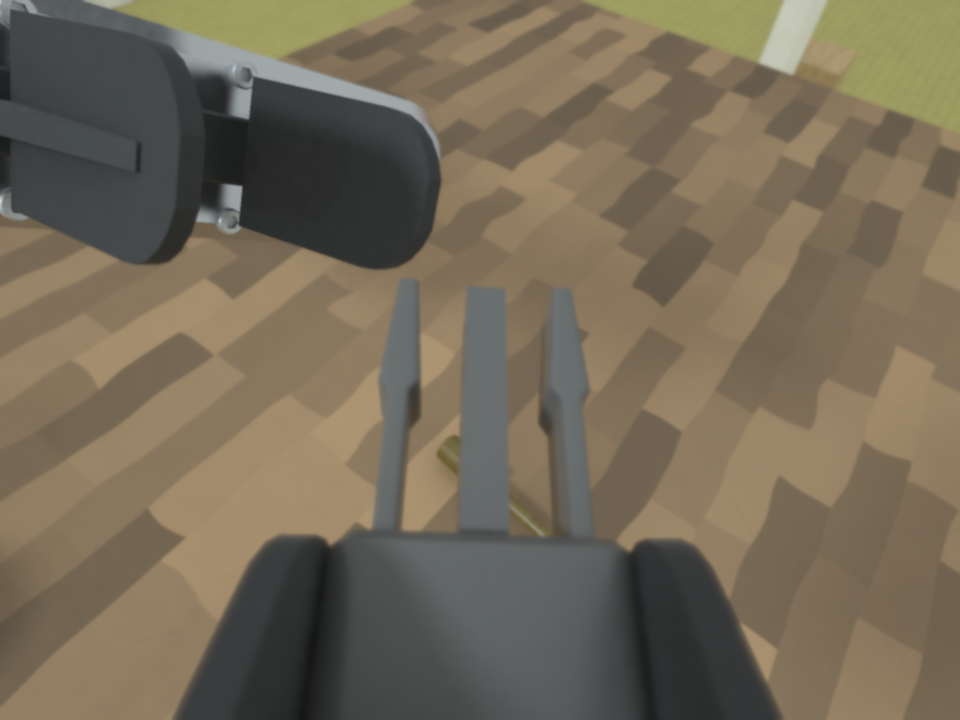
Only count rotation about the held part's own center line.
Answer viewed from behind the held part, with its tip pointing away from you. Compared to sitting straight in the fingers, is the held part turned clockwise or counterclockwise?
clockwise
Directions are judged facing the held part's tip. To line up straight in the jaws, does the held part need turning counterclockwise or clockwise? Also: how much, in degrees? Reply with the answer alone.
clockwise, 4°
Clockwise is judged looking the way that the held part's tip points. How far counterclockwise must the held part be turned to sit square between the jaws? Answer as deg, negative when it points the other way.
4
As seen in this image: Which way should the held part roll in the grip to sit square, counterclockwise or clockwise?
counterclockwise
